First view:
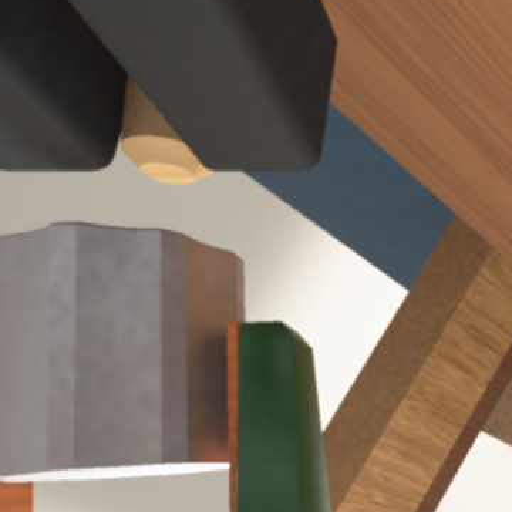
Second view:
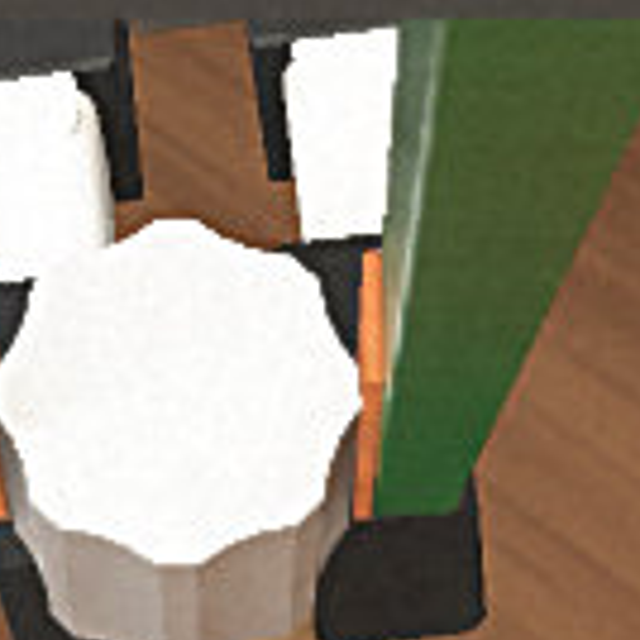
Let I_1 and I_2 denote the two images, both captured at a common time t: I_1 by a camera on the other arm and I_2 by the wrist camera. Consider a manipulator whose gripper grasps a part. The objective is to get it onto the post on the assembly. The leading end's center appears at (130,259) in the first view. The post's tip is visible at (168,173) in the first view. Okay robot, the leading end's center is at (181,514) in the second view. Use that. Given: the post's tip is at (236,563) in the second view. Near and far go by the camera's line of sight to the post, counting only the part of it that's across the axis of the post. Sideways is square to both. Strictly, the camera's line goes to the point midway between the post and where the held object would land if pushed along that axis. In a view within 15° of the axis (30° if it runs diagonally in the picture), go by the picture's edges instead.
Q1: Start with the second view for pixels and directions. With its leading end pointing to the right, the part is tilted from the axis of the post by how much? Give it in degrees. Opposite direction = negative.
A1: -4.6
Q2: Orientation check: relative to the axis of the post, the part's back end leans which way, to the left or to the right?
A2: Right
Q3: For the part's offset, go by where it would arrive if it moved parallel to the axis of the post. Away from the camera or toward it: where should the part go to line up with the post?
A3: Toward it
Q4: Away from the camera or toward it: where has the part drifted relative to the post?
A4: Away from it
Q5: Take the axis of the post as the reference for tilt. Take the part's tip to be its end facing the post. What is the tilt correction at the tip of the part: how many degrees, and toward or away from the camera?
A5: 1.8° toward the camera
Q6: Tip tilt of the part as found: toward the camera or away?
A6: As found, the tip is tilted 1.8° away from the camera.
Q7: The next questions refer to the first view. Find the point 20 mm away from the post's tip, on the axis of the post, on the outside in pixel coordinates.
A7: (148,381)
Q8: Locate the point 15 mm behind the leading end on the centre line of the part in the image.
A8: (130,420)
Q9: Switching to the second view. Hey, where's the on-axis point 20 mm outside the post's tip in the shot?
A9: (206,443)
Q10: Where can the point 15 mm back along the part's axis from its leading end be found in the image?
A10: (177,421)
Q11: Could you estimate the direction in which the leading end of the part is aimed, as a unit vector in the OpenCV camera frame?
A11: [-0.01, 0.27, 0.96]
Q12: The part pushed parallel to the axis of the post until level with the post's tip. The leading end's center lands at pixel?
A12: (195,563)
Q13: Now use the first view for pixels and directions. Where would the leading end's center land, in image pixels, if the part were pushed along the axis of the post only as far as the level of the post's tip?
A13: (139,172)
